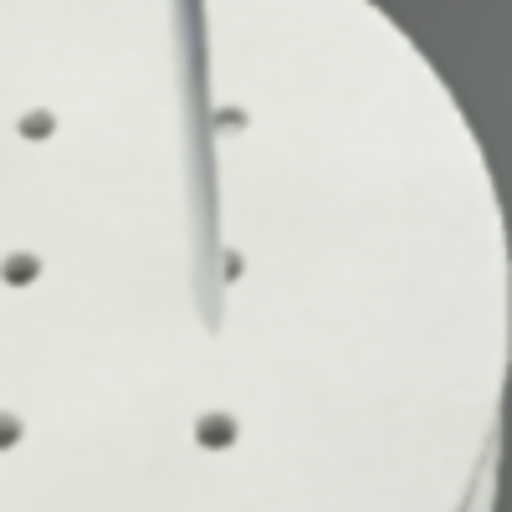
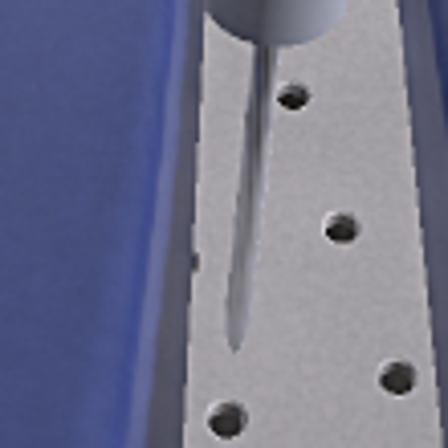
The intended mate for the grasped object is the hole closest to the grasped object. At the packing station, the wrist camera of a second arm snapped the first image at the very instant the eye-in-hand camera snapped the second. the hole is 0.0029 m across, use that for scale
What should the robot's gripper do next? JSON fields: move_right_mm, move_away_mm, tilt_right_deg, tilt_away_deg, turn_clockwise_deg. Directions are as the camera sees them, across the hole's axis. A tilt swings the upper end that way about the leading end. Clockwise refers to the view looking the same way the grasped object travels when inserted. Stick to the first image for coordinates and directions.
{"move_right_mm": -0.3, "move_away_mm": 0.1, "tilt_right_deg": 0, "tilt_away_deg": 0, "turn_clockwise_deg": 0}
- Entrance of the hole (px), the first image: (215, 430)
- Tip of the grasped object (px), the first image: (213, 336)
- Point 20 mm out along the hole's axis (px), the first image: (198, 227)
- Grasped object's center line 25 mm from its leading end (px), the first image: (189, 41)
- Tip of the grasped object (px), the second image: (234, 351)
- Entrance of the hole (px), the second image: (226, 418)
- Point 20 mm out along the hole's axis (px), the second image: (242, 268)
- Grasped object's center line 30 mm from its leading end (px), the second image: (261, 99)
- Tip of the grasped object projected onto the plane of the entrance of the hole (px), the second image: (226, 422)
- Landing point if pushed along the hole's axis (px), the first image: (221, 431)
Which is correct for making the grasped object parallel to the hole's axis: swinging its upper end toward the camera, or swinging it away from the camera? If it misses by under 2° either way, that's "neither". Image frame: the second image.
neither
